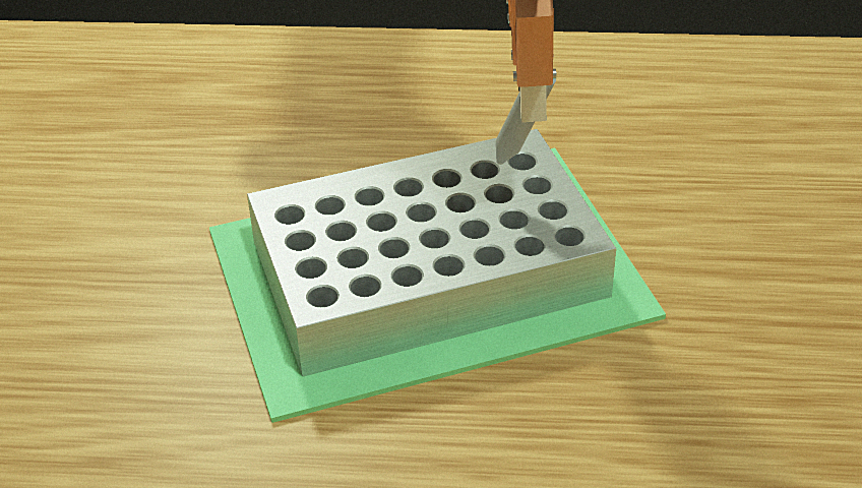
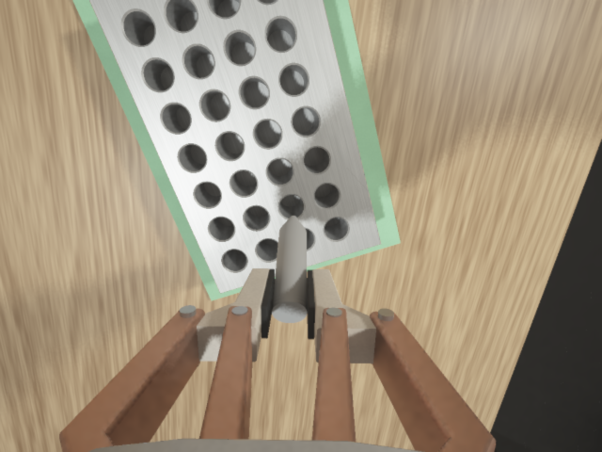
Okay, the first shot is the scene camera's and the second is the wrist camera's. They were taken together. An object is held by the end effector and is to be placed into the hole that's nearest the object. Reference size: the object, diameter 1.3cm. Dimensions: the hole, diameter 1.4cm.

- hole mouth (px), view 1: (499, 193)
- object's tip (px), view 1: (499, 162)
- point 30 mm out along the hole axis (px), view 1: (500, 146)
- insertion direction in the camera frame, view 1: [0.02, 0.74, 0.67]
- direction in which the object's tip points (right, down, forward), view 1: [-0.32, 0.66, 0.68]
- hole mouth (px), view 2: (291, 207)
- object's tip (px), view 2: (293, 218)
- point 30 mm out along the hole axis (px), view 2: (294, 224)
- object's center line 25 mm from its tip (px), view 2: (291, 252)
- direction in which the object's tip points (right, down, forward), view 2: [0.01, -0.63, 0.78]
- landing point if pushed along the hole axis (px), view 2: (291, 207)
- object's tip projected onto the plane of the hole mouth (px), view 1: (498, 193)
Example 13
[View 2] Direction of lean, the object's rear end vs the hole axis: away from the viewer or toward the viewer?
away
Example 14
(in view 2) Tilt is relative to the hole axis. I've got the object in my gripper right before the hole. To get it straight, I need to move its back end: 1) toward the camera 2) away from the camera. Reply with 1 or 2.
1
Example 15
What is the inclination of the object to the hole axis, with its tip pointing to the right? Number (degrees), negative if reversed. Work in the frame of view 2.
7
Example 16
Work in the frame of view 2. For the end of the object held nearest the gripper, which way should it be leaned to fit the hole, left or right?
right
